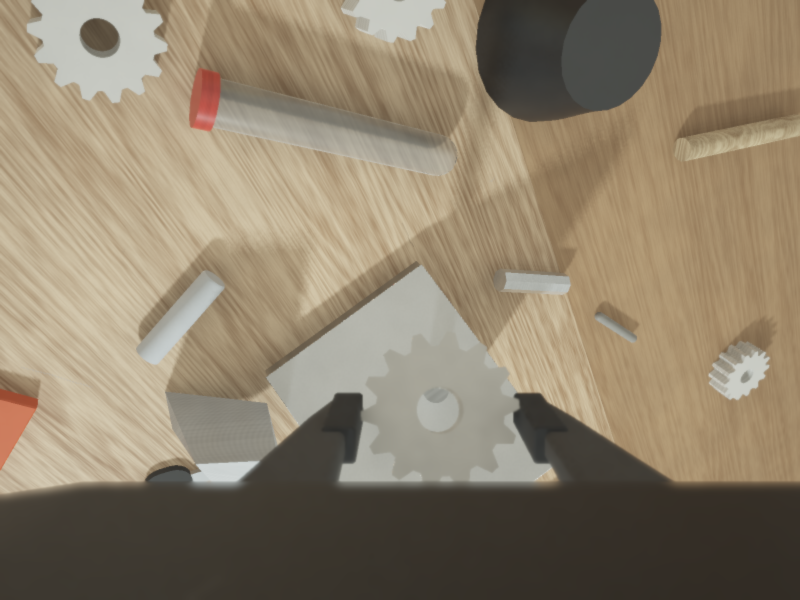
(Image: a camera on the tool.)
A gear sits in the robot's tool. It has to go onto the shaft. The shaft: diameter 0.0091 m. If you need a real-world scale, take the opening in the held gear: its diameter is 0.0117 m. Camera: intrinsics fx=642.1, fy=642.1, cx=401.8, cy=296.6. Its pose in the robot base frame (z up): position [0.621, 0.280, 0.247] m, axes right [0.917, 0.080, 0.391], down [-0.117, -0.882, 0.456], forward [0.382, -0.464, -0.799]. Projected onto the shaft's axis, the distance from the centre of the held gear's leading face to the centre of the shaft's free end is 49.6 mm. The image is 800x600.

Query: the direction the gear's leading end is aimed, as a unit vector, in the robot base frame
[0.36, -0.61, -0.71]

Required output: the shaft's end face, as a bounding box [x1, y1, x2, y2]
[422, 376, 448, 403]

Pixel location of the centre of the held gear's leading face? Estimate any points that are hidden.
(437, 409)

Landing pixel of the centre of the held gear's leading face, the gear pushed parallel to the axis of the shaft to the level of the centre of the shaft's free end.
(433, 404)

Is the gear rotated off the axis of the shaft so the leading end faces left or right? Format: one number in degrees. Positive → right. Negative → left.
-2

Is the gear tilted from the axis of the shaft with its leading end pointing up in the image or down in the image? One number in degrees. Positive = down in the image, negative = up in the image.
2

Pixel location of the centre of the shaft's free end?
(435, 389)

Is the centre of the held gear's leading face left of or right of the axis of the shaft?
Left

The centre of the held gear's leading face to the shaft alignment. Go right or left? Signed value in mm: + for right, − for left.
0.9

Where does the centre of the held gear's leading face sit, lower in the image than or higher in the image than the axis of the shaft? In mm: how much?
Lower, 5.0 mm

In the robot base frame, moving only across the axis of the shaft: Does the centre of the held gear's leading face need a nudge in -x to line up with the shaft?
No

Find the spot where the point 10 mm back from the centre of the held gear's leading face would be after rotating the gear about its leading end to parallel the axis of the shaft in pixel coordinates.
(438, 411)

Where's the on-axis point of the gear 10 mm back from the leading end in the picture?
(439, 409)

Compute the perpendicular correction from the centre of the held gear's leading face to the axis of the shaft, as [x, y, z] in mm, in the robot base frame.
[1.7, 4.2, -2.4]

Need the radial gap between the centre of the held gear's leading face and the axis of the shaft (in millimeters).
5.1 mm

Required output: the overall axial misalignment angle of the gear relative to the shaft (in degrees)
2 degrees
